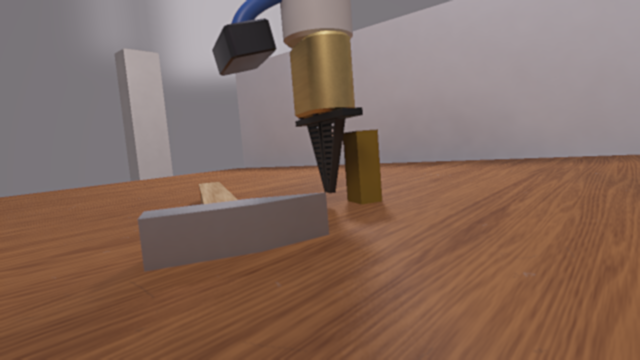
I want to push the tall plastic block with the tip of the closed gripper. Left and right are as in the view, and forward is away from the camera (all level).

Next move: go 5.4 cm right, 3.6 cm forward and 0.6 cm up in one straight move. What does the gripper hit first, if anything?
The tall plastic block
